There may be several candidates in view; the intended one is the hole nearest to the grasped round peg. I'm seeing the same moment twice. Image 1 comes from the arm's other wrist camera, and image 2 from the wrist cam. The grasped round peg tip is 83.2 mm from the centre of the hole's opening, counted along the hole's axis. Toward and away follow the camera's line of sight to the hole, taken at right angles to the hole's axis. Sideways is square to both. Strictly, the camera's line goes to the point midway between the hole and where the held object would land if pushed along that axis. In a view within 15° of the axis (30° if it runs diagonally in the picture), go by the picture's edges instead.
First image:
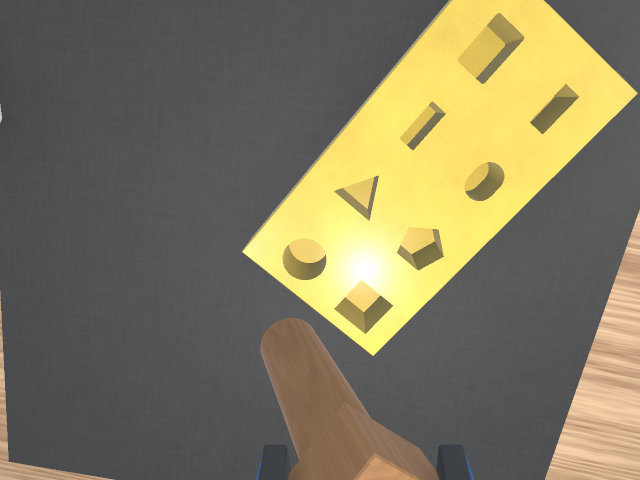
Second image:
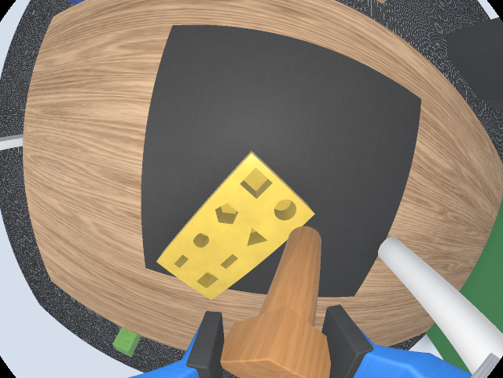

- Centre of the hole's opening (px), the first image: (304, 259)
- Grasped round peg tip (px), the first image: (288, 344)
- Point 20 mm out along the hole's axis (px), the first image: (301, 271)
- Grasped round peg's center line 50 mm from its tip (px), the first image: (322, 413)
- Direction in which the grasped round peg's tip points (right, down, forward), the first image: [-0.28, -0.24, 0.93]
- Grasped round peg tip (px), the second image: (304, 241)
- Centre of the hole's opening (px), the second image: (285, 210)
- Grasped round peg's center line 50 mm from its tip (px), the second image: (293, 291)
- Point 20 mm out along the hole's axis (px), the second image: (288, 217)
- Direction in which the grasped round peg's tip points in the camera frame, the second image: [0.34, -0.27, 0.90]
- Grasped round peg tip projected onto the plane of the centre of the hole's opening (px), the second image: (285, 202)
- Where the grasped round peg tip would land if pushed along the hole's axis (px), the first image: (306, 274)
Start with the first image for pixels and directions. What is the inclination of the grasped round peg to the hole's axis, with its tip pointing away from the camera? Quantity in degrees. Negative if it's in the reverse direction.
7
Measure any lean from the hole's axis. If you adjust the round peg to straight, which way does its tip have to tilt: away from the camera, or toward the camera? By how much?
Toward the camera, 7 degrees
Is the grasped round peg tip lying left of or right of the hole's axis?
Right
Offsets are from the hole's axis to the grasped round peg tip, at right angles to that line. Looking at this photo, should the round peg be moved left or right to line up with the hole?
It should be moved left.
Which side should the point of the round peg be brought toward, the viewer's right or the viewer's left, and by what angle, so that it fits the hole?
The viewer's right, 18°
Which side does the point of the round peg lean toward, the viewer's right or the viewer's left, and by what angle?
The viewer's left, 18°
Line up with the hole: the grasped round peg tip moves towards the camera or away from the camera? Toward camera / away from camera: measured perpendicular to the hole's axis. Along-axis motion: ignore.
Towards
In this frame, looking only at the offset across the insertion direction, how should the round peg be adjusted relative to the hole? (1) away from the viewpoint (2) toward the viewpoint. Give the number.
2
